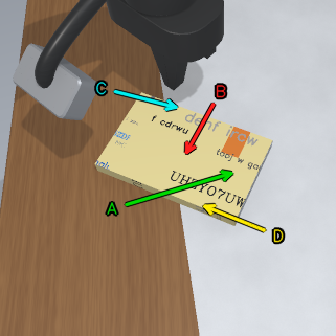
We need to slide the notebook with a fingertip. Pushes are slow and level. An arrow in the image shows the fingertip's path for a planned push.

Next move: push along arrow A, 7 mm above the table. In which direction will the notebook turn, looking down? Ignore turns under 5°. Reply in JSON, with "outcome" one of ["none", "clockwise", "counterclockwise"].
{"outcome": "counterclockwise"}
